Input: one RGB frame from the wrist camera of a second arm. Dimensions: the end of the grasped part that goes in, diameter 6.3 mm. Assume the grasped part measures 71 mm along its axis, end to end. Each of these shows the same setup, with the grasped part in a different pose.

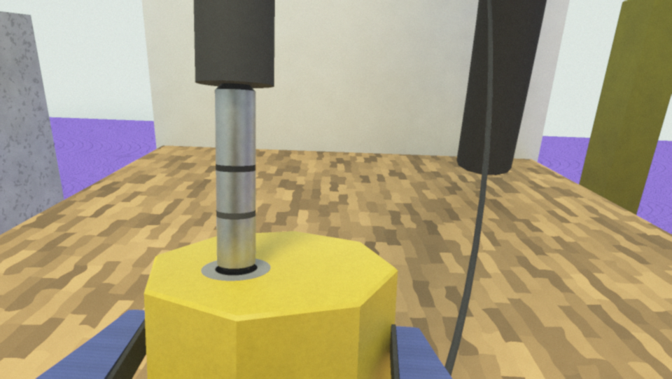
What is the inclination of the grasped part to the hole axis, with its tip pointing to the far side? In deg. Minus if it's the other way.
0
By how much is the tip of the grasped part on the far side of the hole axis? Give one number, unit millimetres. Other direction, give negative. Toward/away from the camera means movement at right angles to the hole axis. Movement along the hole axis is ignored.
0
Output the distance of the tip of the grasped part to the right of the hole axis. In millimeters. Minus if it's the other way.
0
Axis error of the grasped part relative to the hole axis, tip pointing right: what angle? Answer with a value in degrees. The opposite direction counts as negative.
0
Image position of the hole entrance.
(236, 268)
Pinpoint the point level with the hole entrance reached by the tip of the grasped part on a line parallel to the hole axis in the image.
(236, 268)

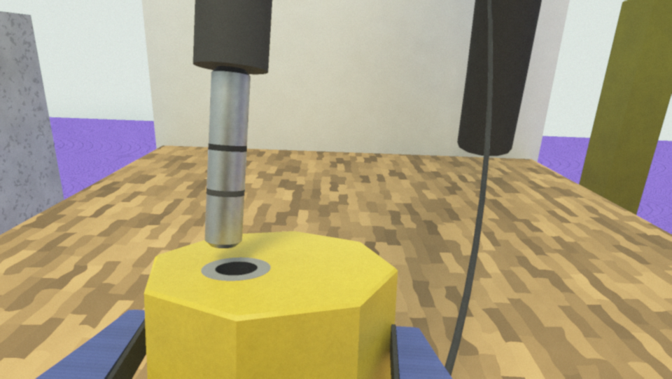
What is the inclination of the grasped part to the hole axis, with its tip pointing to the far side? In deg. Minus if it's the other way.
0
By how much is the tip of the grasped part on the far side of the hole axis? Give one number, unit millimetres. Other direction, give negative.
4
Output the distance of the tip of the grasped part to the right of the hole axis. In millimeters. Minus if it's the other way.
-2
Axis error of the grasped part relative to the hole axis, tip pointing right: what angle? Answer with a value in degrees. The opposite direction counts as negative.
-3
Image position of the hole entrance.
(236, 268)
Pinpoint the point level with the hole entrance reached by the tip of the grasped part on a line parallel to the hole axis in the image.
(223, 262)

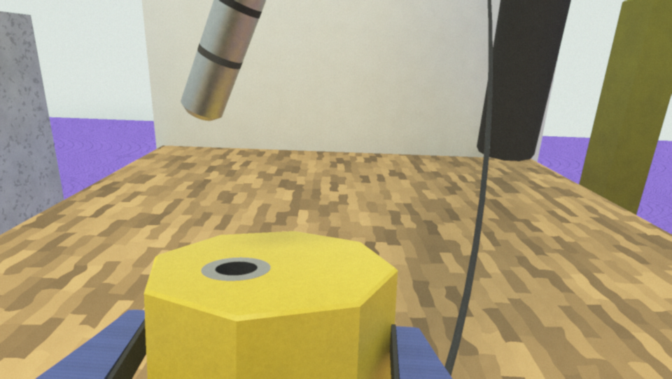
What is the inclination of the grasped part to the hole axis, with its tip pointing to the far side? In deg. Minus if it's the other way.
23
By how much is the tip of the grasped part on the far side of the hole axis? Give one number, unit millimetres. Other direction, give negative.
-1
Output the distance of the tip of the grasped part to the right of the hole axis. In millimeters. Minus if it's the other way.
-5
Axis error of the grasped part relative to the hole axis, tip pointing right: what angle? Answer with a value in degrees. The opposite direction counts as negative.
-19
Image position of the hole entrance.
(236, 268)
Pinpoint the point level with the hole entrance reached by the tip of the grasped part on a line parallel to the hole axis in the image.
(203, 273)
